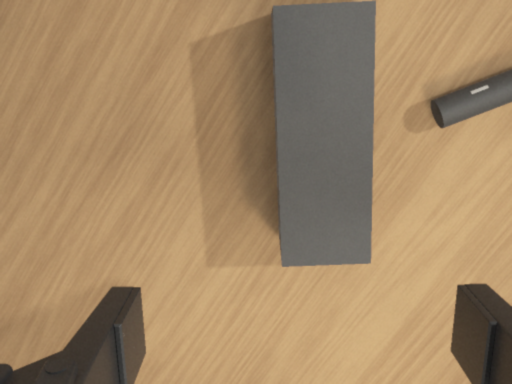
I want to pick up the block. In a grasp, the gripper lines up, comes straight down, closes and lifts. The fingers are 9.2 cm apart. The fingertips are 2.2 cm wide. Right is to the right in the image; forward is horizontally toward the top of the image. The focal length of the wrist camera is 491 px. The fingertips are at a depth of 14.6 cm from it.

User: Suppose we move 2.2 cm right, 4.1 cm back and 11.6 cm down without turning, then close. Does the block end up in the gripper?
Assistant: No

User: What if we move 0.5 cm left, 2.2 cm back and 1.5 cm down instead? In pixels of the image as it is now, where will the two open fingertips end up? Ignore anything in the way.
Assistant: [144, 354] and [415, 352]

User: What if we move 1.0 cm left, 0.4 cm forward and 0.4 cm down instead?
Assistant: [114, 302] and [418, 299]

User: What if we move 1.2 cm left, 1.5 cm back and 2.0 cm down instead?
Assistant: [126, 329] and [392, 327]

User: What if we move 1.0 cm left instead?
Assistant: [111, 319] and [419, 317]
